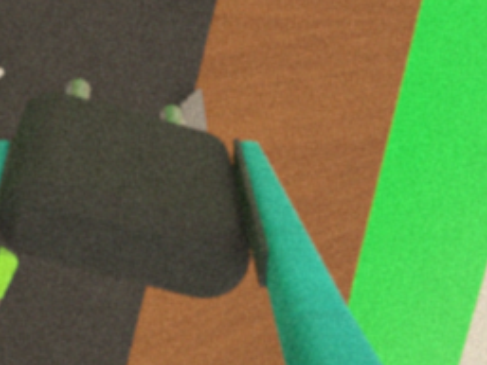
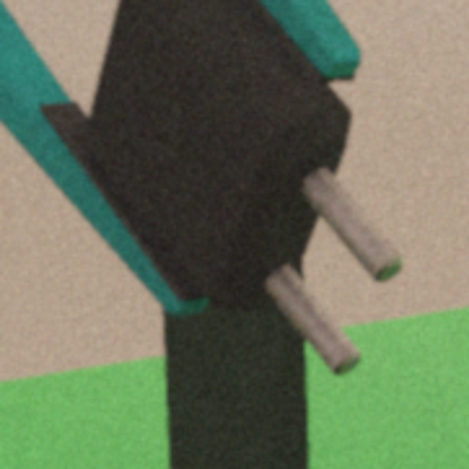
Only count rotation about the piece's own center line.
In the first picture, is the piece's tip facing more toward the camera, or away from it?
away

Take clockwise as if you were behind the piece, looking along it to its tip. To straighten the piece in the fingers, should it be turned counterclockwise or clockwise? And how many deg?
17° counterclockwise

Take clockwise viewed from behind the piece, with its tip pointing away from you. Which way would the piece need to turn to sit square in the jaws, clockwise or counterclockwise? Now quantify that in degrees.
17° counterclockwise
